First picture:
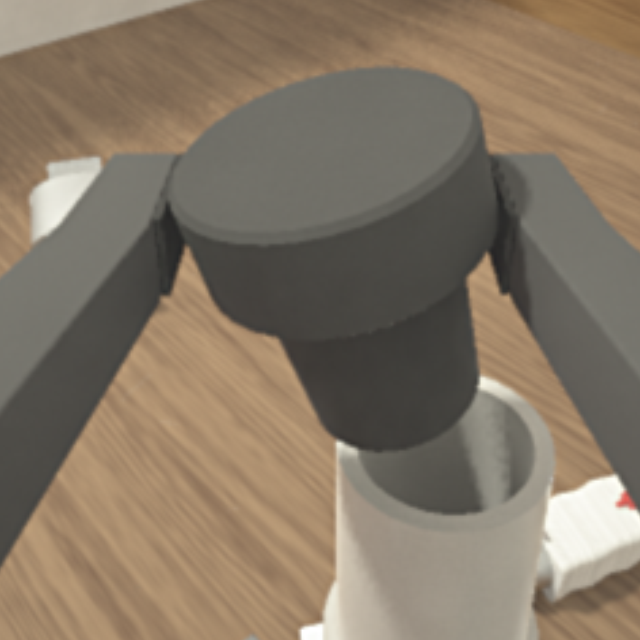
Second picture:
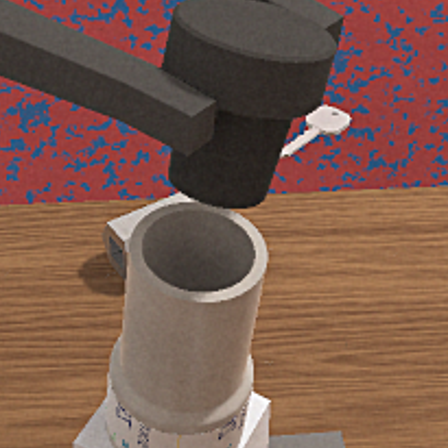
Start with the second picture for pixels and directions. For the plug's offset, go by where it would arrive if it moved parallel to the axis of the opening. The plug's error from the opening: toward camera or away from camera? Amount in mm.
Away from camera, 9.6 mm.
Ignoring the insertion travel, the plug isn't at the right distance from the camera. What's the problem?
It's too far from the camera.
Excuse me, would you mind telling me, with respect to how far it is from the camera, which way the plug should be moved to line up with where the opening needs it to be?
Nearer the camera
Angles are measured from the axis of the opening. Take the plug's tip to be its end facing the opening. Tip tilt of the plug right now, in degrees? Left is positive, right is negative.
+5°
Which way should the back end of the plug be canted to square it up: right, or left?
It should be canted left.
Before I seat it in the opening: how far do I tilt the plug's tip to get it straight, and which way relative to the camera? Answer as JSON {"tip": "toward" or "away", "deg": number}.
{"tip": "away", "deg": 14}
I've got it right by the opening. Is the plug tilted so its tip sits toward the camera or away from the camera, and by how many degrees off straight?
Tip toward the camera, 14°
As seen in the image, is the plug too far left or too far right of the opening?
Too far right
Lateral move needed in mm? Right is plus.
-2.5 mm
